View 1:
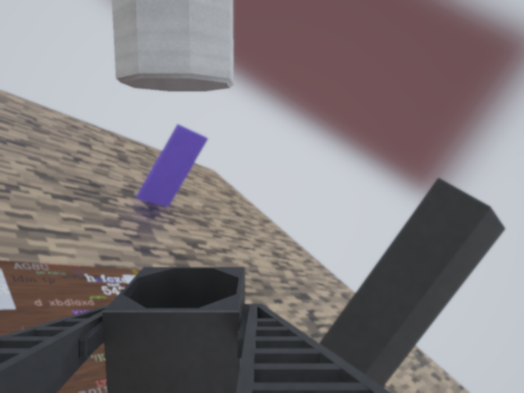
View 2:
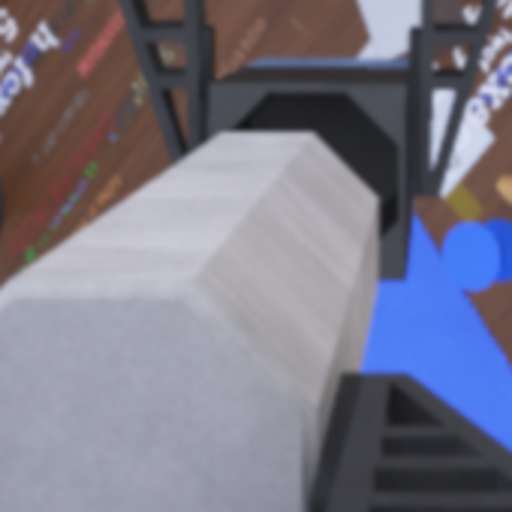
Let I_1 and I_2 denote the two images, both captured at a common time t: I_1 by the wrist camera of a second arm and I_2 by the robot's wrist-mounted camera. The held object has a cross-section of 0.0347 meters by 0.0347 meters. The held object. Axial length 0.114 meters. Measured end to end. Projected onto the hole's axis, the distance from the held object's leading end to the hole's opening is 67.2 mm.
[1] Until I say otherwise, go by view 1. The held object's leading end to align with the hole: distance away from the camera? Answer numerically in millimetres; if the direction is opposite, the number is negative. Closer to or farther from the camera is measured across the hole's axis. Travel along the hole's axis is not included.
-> 0
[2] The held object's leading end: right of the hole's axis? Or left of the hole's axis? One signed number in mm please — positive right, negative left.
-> 0
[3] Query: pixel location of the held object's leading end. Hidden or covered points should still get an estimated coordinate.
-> (178, 85)
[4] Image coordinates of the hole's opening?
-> (184, 285)
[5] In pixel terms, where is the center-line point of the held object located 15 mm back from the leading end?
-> (176, 36)
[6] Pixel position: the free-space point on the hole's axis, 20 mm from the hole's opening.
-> (182, 229)
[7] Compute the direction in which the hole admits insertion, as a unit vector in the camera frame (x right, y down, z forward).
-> [0.00, 0.99, 0.15]
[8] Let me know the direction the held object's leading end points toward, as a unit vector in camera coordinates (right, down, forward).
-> [0.00, 0.99, 0.15]
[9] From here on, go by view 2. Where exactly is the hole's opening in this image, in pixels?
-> (307, 182)
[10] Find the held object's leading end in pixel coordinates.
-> (268, 242)
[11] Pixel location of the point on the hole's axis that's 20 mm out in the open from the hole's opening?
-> (297, 197)
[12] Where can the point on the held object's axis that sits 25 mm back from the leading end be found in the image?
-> (246, 274)
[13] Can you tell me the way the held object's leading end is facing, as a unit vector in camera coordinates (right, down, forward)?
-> [-0.01, -0.01, 1.00]
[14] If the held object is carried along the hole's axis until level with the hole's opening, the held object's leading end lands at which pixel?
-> (307, 182)
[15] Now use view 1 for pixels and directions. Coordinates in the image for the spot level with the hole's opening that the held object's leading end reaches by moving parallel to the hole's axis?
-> (184, 285)
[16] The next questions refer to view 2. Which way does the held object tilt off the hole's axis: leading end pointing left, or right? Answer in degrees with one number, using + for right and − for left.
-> 0.0
